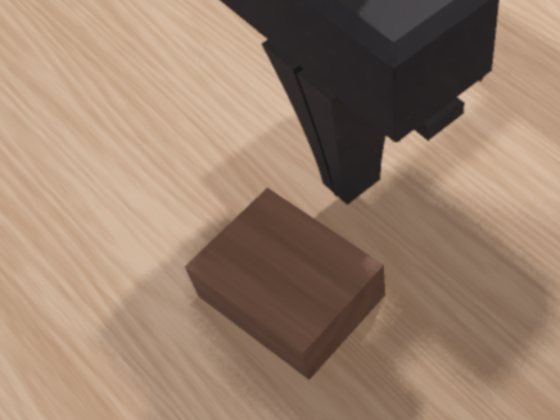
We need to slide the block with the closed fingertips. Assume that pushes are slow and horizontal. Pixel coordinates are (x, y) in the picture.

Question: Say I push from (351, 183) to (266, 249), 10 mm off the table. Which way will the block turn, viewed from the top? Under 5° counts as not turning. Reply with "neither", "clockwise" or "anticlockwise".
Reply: anticlockwise
